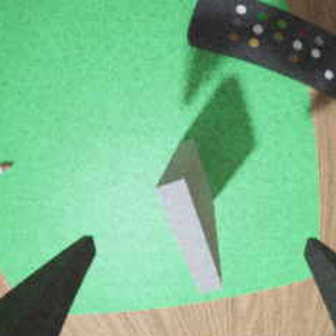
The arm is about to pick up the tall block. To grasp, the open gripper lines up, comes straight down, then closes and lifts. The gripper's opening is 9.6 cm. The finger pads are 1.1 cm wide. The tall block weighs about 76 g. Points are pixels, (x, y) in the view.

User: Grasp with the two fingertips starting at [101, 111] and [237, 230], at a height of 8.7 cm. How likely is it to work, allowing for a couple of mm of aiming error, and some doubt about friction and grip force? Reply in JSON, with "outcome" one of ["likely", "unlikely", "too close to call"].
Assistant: {"outcome": "unlikely"}
